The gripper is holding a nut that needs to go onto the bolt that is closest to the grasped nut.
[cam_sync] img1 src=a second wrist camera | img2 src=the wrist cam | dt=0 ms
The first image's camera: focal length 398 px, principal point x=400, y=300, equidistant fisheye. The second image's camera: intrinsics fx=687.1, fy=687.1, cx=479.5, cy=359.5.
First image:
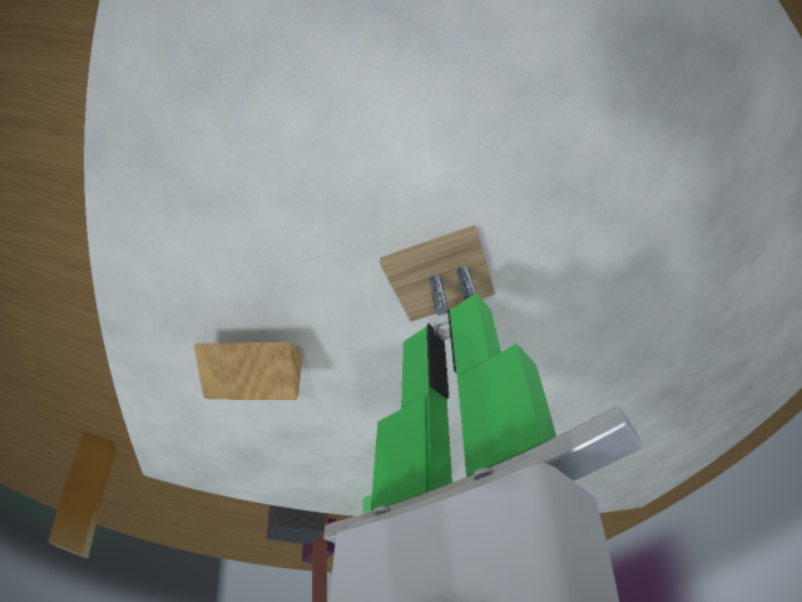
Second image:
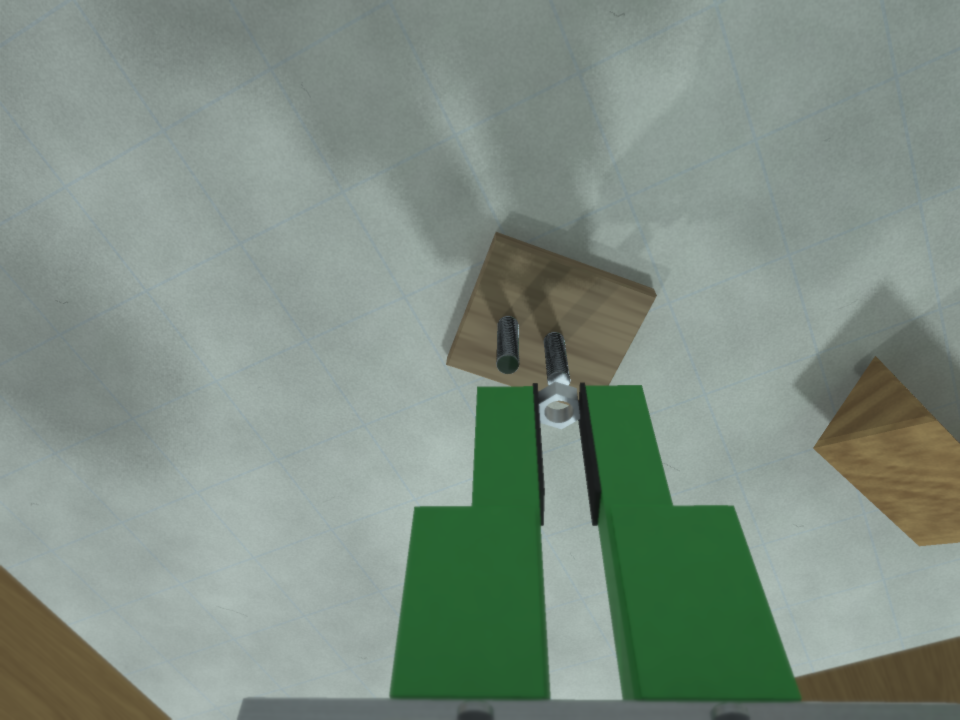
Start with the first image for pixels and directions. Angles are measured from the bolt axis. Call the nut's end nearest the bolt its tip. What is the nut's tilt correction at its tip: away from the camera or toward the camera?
The tip needs 6.0° toward the camera.
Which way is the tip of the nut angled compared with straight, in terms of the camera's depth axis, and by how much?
Away from the camera, 6.0°
